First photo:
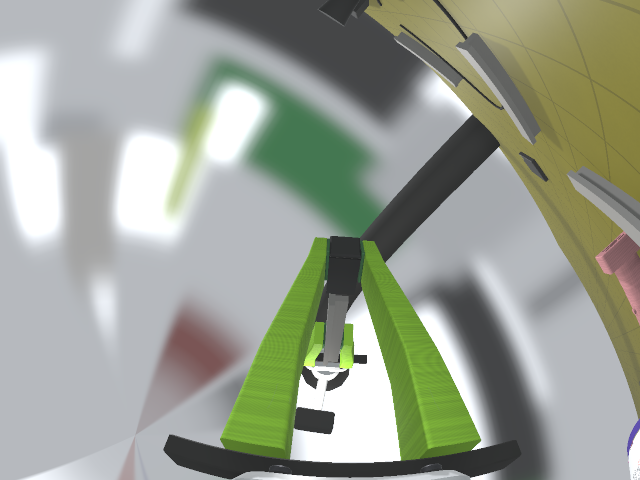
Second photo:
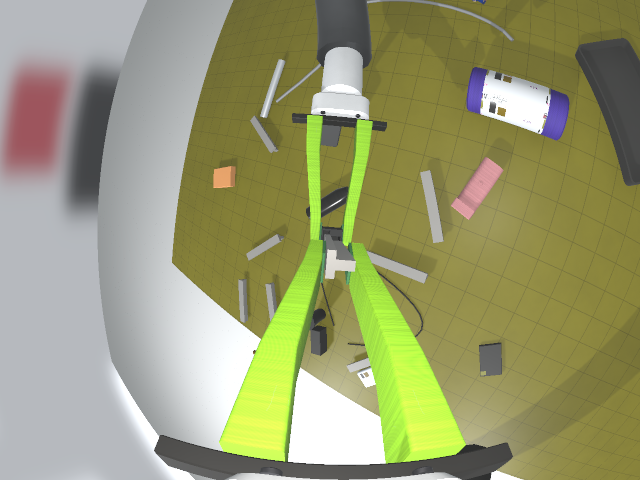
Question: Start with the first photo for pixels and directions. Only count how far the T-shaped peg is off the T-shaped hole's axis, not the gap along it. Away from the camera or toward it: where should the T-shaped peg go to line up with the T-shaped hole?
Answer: Toward it

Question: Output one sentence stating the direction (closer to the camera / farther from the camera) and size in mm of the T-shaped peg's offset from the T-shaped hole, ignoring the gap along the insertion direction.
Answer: The T-shaped peg is 1.6 mm farther from the camera.

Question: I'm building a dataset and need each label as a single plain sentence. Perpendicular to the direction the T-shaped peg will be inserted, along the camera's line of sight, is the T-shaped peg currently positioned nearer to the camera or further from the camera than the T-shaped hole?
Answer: It is positioned further from the camera.
